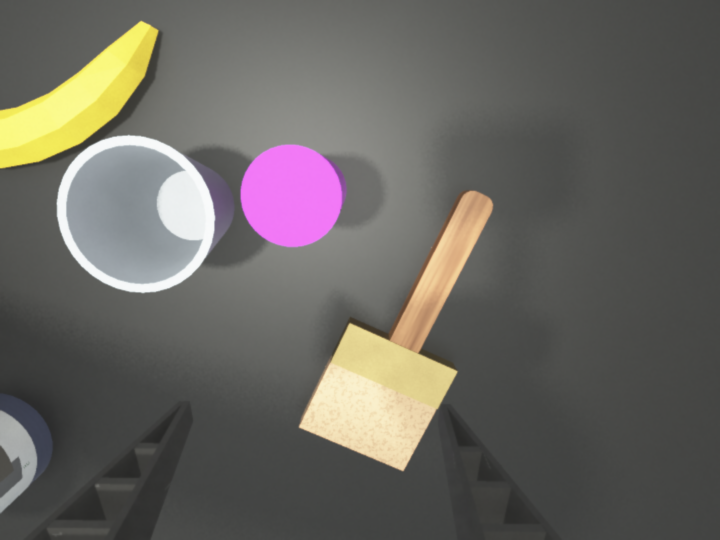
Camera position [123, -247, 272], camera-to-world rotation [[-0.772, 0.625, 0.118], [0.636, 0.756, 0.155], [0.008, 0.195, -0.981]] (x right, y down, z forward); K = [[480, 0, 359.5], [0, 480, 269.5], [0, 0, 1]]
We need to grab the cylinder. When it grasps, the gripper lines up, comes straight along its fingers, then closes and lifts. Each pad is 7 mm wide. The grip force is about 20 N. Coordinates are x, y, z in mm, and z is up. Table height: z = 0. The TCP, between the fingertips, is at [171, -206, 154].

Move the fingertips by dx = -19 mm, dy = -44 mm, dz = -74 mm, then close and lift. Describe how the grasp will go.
It's held firmly, and lifts cleanly.
